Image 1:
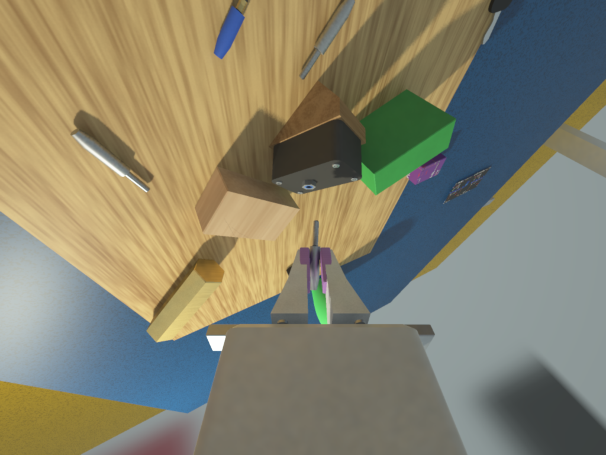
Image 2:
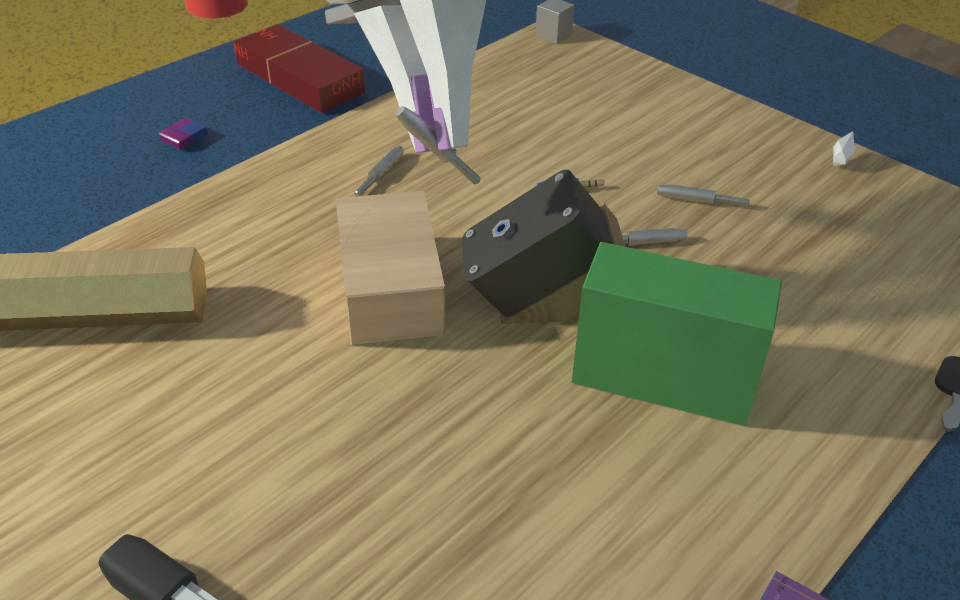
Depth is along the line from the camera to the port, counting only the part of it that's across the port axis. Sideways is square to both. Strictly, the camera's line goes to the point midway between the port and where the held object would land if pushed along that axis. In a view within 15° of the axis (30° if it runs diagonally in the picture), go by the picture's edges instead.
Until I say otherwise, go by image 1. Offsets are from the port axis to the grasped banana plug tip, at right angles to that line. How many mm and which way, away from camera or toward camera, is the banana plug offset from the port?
4 mm toward the camera.
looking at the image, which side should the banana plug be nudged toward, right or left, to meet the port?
left
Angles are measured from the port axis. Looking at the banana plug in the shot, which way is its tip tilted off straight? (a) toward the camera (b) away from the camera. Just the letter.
a
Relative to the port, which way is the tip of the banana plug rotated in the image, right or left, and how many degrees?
Right, 2 degrees
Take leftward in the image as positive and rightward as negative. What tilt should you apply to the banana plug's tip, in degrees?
2°
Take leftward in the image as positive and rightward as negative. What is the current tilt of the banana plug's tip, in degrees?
-2°
